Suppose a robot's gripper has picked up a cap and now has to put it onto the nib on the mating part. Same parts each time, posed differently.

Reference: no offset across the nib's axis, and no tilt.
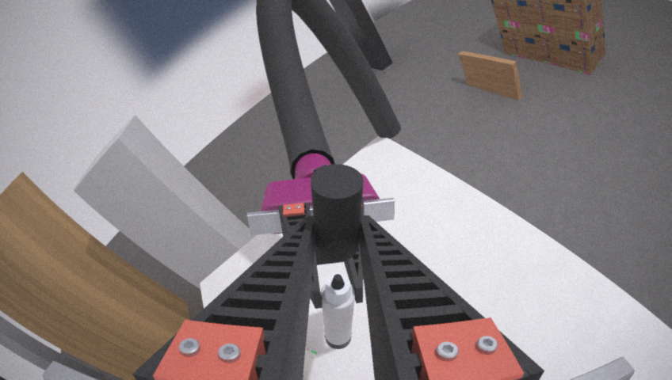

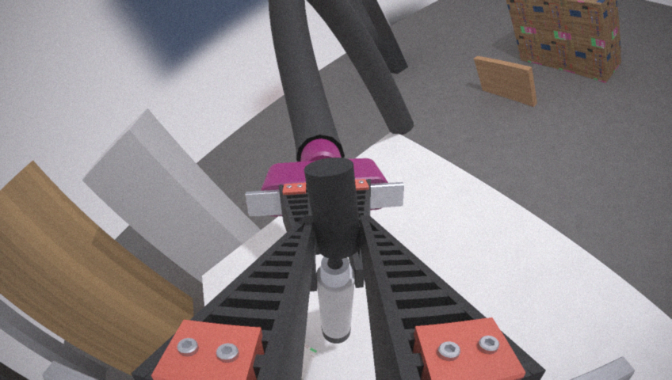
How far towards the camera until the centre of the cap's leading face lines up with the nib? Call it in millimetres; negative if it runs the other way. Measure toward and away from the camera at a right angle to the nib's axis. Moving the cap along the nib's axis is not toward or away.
0

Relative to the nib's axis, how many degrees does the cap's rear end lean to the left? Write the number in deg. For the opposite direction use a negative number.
6

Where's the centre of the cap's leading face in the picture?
x=339, y=246

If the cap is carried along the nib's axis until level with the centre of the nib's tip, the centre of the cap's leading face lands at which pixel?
x=339, y=254

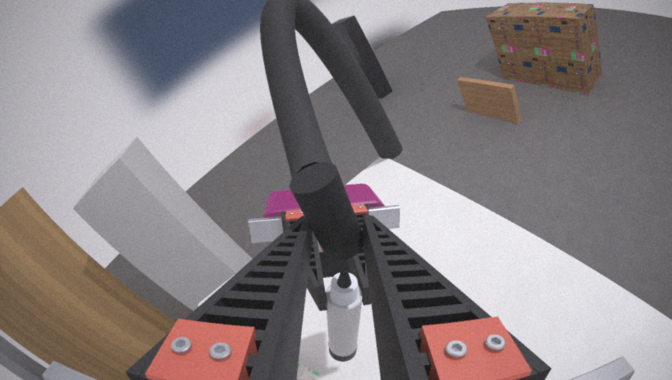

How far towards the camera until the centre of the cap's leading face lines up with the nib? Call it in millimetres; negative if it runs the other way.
2

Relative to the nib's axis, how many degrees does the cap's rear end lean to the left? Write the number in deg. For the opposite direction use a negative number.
18

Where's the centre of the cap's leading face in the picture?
x=344, y=244

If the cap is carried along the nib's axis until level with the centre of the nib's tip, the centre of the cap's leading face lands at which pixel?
x=343, y=271

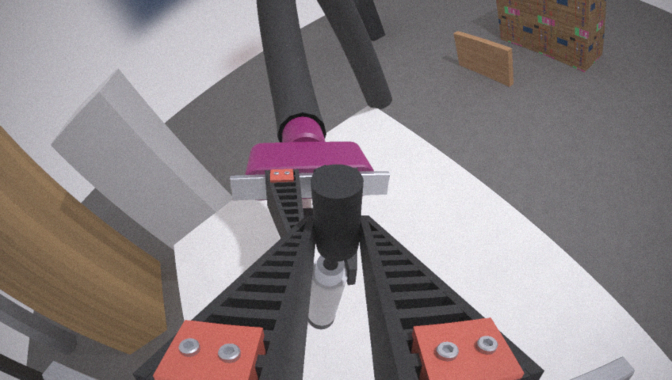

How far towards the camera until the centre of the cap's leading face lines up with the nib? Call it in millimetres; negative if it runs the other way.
2

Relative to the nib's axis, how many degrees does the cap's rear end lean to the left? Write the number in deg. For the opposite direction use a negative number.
7

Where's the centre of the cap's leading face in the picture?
x=337, y=244

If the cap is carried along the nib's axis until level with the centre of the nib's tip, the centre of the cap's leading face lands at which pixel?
x=335, y=253

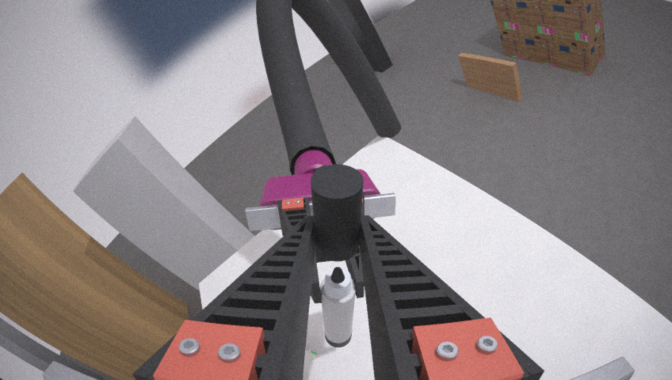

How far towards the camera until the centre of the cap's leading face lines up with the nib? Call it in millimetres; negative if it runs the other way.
0

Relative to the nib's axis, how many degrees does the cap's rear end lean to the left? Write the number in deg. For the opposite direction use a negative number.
0

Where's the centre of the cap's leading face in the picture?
x=337, y=244

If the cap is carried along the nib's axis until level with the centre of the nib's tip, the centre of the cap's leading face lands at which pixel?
x=337, y=270

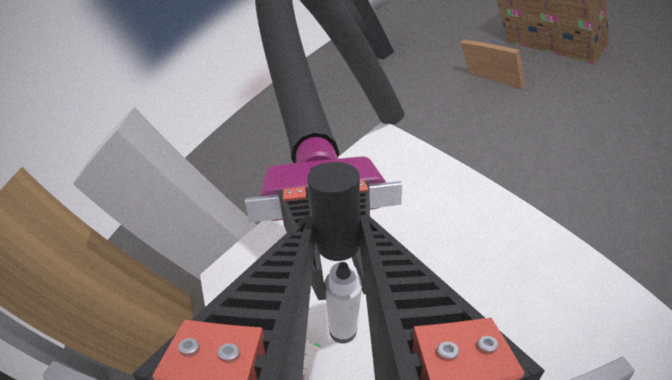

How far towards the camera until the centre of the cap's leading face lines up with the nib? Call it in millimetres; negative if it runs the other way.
4

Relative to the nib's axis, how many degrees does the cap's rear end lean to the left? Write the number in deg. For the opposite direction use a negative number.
2

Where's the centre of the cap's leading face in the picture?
x=338, y=245

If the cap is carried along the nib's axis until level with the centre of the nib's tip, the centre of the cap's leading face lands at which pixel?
x=338, y=258

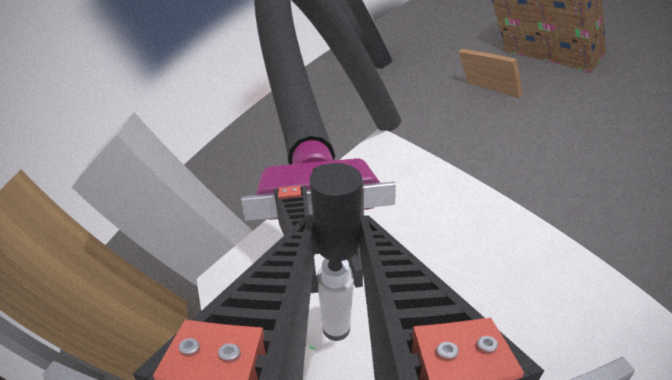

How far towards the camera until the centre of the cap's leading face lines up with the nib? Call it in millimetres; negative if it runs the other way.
-1

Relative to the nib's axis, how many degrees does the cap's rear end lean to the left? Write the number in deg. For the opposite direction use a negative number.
1

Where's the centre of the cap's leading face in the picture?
x=337, y=244

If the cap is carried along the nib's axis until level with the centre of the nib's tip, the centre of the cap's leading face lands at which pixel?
x=337, y=258

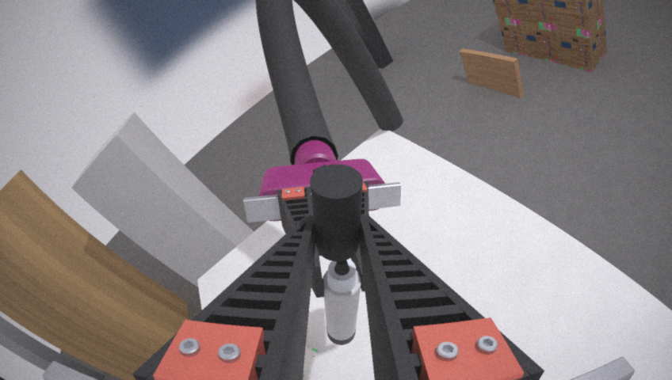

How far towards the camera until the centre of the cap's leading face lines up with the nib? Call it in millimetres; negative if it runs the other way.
3

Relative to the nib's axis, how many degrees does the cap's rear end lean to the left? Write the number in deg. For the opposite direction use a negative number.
0

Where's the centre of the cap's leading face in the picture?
x=337, y=244

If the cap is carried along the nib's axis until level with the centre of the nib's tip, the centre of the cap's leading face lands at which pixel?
x=337, y=255
